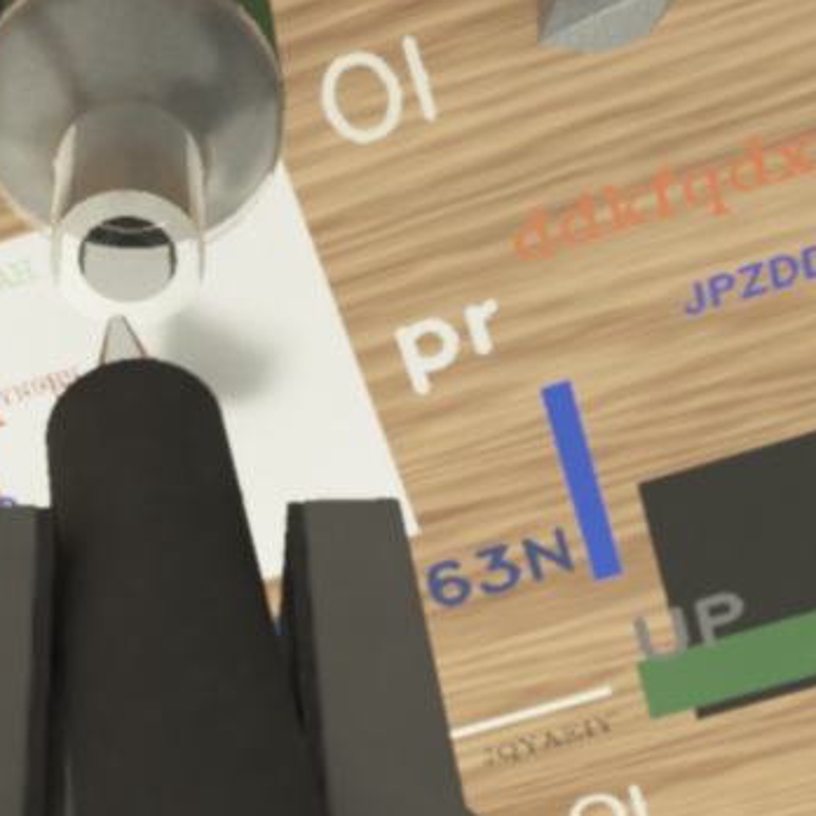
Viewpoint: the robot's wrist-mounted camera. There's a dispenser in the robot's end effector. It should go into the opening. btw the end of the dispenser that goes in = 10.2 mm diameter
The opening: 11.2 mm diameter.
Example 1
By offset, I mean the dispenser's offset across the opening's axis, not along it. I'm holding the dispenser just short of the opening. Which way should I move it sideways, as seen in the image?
Right.
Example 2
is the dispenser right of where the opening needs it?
no
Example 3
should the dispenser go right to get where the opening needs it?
yes
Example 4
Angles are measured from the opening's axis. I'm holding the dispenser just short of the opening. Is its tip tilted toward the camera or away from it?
Away from the camera.
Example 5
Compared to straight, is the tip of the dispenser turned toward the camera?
No
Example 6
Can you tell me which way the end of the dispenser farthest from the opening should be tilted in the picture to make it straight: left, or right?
Left
